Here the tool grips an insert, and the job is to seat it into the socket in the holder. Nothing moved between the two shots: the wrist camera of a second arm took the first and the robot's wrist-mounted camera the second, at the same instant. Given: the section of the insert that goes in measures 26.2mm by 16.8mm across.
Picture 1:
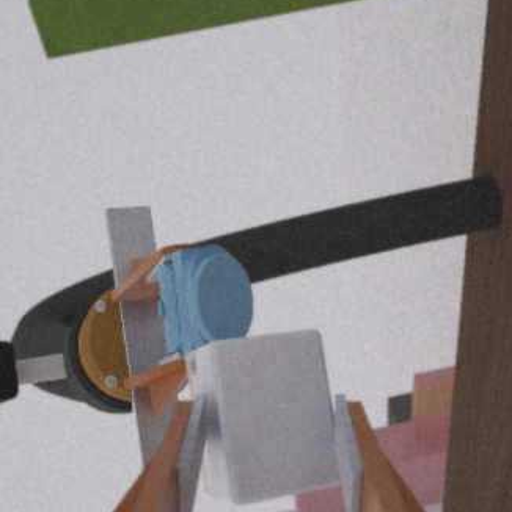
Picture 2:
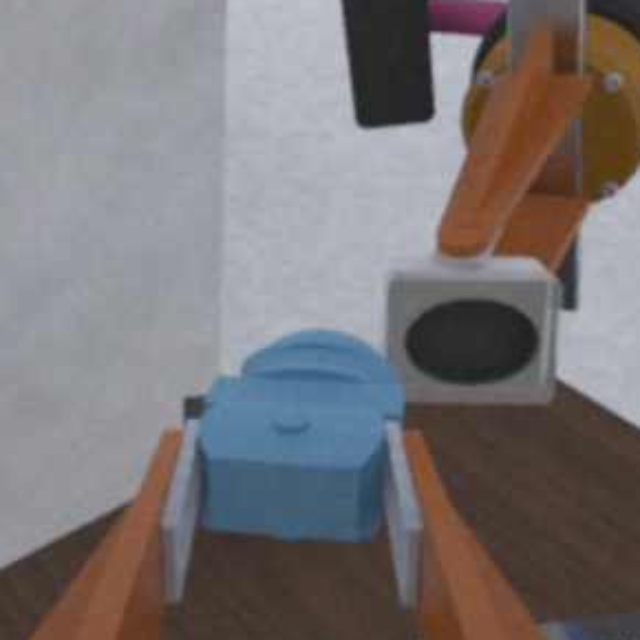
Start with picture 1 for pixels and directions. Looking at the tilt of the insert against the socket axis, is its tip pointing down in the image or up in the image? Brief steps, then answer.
Tip at (226, 300)
50 mm back along its center line: (186, 306)
If it were straight, that would be at (183, 326)
The difference has a component of 17.6 px up in the image
At about 2.92 px/mm, that's 17.6 / 2.92 = 6.0 mm
Its back end leans asin(6.0 / 50) = 7° that way, so its tip points down in the image
Final answer: down
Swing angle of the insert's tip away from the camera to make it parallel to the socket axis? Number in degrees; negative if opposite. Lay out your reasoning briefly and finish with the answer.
Tip at (226, 300)
50 mm back along its center line: (186, 306)
If it were straight, that would be at (183, 326)
The difference has a component of 8.7 px away from the camera
At about 2.83 px/mm, that's 8.7 / 2.83 = 3.1 mm
Its back end leans asin(3.1 / 50) = 4° that way, so its tip points toward the camera
Final answer: 4
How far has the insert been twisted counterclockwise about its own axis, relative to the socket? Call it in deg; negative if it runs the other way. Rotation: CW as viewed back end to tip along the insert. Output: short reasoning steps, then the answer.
Across its tip, its midline runs from (221, 256) to (231, 344)
Matched to the socket, that would run from (221, 256) to (231, 344)
So it's rolled about 0°
Final answer: 0
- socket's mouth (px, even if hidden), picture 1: (246, 416)
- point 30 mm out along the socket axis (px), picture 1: (215, 419)
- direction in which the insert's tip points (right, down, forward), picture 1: [0.32, 0.01, -0.95]
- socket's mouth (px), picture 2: (471, 342)
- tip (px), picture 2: (323, 365)
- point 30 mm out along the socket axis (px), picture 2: (498, 389)
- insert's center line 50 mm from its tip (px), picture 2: (290, 472)
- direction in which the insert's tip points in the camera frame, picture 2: [0.16, -0.32, 0.94]
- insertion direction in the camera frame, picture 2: [0.03, -0.28, 0.96]
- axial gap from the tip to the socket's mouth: 9.6 mm
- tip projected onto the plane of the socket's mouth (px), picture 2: (321, 351)
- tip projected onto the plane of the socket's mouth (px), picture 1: (236, 293)
